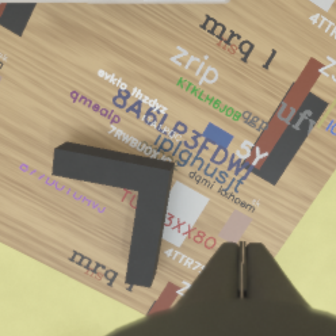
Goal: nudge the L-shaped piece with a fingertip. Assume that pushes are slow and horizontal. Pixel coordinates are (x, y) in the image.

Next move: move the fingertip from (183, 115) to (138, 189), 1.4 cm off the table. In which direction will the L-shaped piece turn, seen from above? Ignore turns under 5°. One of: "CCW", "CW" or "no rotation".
no rotation
